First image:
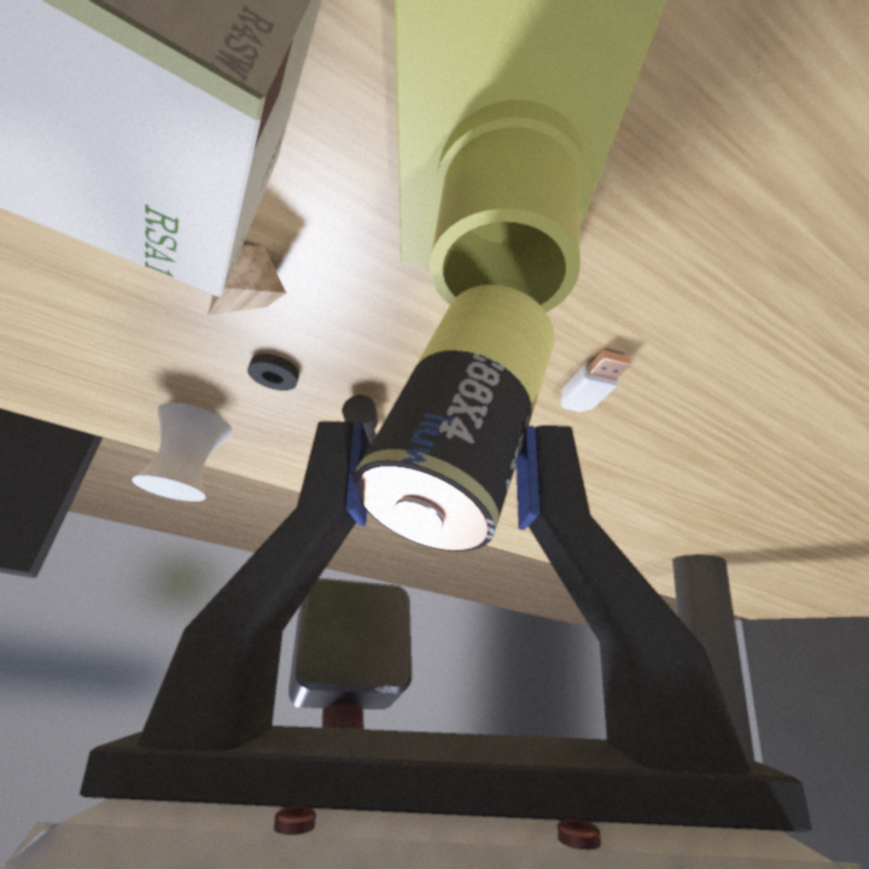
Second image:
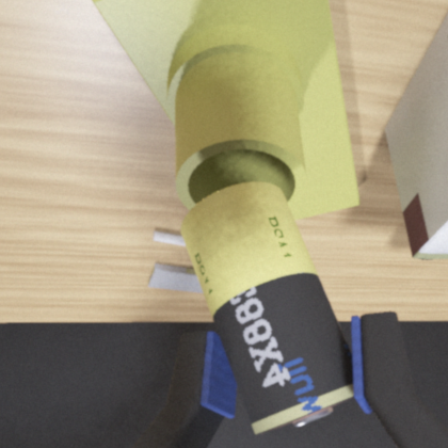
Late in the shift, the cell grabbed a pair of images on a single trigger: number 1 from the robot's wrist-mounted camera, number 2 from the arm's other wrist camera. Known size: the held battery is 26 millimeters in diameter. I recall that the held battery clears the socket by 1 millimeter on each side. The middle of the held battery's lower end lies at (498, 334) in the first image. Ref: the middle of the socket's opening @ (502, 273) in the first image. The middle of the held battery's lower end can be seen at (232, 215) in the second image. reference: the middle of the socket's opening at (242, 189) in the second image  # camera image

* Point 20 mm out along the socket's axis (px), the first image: (497, 343)
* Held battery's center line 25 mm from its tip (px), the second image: (270, 310)
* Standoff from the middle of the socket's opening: 12 mm
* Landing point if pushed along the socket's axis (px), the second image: (230, 173)
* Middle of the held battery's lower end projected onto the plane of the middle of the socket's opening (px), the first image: (501, 294)
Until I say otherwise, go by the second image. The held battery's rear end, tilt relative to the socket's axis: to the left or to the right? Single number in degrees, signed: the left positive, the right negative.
-16.7
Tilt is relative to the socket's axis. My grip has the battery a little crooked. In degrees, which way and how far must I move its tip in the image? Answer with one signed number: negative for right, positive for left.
-16.7°
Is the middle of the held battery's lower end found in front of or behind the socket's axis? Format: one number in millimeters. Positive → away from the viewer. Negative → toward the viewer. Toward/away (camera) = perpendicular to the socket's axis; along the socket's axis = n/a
-6
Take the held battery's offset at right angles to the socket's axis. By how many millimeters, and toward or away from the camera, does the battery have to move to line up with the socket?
6 mm away from the camera.
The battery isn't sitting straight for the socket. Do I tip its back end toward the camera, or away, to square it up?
Toward
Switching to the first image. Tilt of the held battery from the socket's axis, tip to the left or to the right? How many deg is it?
12.4 degrees right
